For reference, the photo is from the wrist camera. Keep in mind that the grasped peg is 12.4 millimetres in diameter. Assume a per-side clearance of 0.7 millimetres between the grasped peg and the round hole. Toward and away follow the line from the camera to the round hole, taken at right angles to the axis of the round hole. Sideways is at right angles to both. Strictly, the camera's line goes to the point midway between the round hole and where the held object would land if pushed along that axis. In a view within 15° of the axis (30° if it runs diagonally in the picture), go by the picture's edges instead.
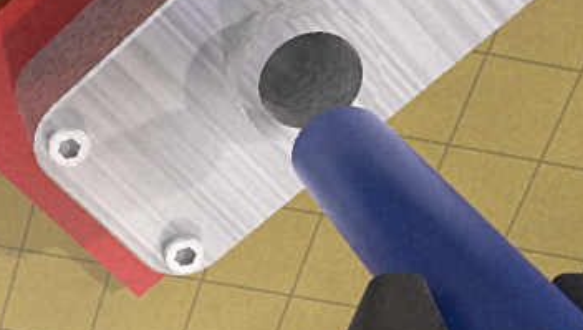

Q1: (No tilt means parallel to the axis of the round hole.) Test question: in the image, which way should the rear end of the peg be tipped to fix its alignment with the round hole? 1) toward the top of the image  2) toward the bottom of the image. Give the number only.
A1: 1

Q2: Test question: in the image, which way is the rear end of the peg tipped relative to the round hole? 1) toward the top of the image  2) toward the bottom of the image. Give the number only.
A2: 2

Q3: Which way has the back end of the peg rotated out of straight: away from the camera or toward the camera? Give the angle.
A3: Toward the camera, 2.0°

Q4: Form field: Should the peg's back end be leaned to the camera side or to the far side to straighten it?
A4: The back end should be leaned 2.0° to the far side.

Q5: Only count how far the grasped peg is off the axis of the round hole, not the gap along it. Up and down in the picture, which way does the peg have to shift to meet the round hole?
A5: Up

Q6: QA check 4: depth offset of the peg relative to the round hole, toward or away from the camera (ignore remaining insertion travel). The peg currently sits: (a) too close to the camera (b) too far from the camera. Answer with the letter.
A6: b

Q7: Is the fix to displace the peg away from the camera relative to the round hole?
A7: No

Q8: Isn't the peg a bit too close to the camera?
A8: No
